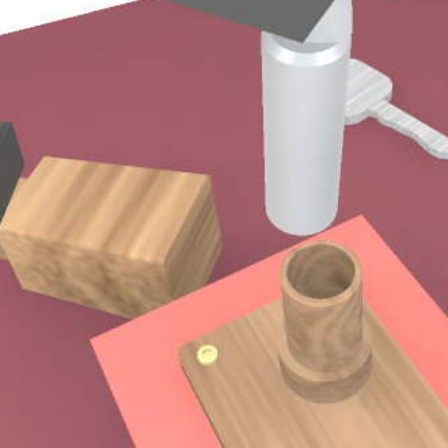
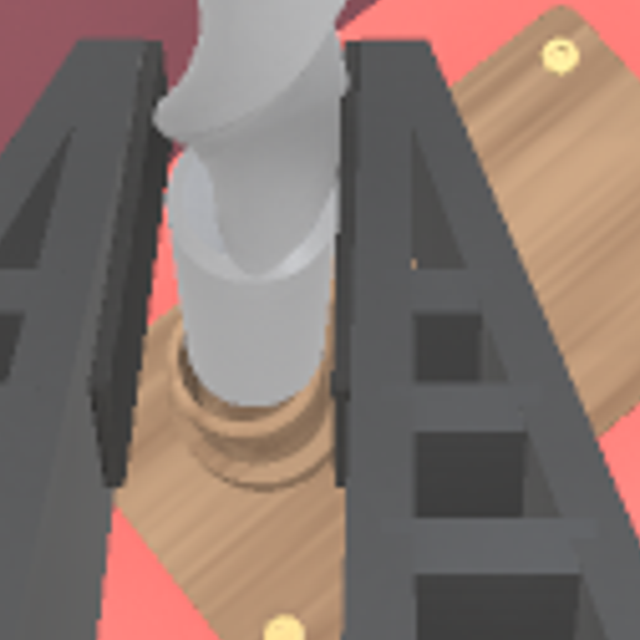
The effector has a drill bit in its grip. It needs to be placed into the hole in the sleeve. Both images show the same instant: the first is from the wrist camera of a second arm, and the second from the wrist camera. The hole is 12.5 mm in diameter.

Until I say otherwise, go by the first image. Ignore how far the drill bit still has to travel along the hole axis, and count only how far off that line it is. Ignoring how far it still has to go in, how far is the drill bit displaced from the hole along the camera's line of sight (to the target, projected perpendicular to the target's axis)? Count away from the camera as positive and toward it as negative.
-2.0 mm

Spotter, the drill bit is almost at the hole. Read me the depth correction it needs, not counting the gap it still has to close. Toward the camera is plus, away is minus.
-2.0 mm

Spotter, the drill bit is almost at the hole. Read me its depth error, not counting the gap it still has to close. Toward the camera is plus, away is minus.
+2.0 mm

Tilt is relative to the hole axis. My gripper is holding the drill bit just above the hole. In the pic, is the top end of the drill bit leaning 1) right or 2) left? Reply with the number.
1

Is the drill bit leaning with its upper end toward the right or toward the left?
Its upper end is leaning toward the right.

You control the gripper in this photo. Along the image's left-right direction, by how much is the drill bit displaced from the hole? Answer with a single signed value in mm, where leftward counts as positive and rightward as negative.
+2.7 mm

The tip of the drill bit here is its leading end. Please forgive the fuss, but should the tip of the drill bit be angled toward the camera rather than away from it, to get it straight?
Yes

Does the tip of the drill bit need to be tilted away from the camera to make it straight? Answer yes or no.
no
